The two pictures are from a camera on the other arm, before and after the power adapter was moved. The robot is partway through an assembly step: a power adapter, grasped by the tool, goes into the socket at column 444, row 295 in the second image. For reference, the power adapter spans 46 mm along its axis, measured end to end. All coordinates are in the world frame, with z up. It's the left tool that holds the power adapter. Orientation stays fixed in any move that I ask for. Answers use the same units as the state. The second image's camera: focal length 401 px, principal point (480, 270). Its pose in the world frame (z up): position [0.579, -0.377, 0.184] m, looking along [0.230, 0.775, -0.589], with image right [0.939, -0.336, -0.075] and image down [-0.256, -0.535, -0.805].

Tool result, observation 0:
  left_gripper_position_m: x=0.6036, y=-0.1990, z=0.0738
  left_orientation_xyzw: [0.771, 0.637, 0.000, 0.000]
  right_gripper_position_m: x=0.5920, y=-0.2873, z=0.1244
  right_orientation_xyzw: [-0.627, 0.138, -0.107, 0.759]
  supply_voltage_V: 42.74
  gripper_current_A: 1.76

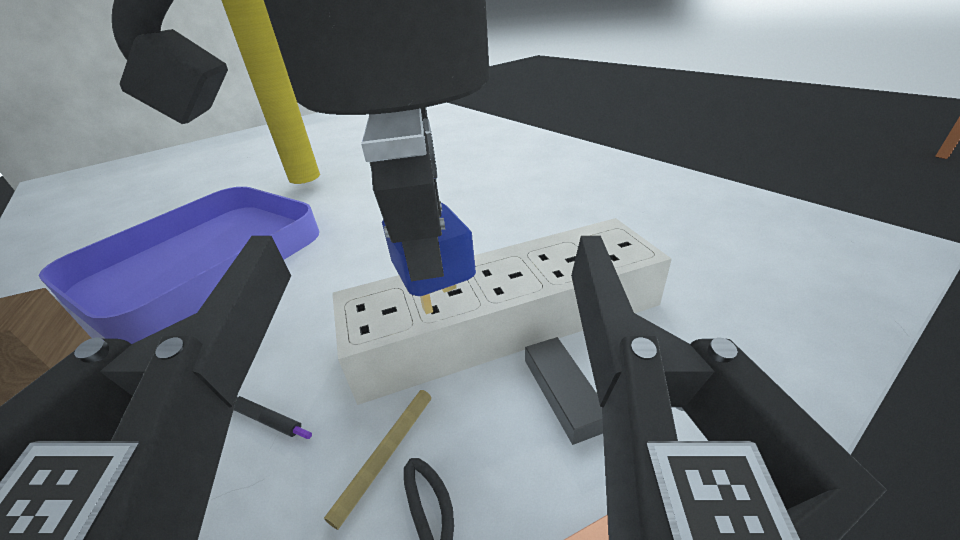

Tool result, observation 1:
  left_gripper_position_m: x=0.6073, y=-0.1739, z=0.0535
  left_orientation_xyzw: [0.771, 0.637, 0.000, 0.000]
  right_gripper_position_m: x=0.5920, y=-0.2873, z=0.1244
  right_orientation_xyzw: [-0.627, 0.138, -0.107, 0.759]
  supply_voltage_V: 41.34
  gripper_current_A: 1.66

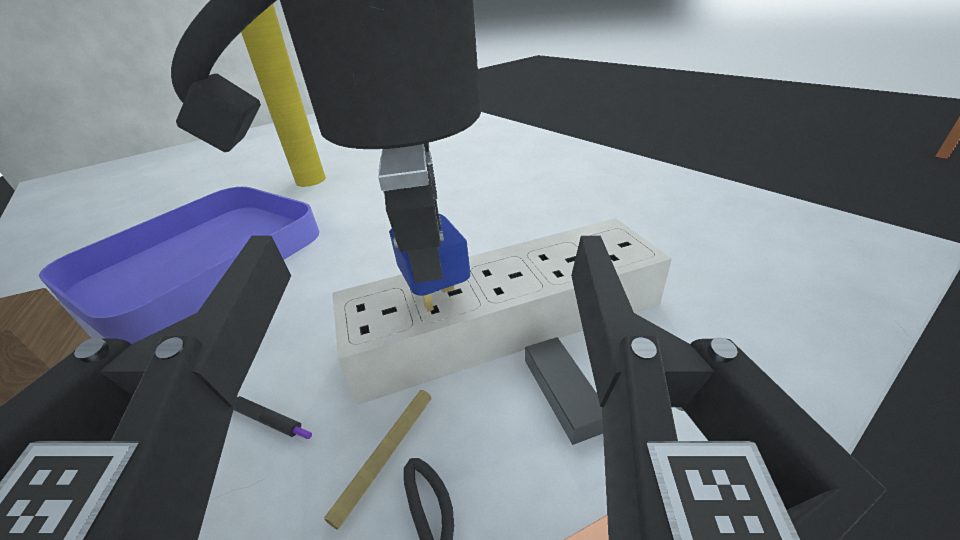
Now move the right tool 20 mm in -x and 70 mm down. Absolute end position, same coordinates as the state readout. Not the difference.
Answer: x=0.5720, y=-0.2873, z=0.0544

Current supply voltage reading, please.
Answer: 41.34 V

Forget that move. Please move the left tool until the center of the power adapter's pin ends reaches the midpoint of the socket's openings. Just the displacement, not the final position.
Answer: x=0.0044, y=0.0005, z=-0.0035
